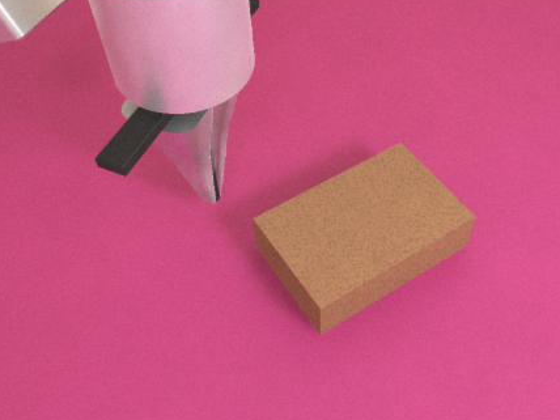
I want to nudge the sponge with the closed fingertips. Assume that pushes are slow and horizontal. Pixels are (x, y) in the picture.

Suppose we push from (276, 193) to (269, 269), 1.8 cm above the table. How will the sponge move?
It slides, and turns counterclockwise by about 25° (seen from above).
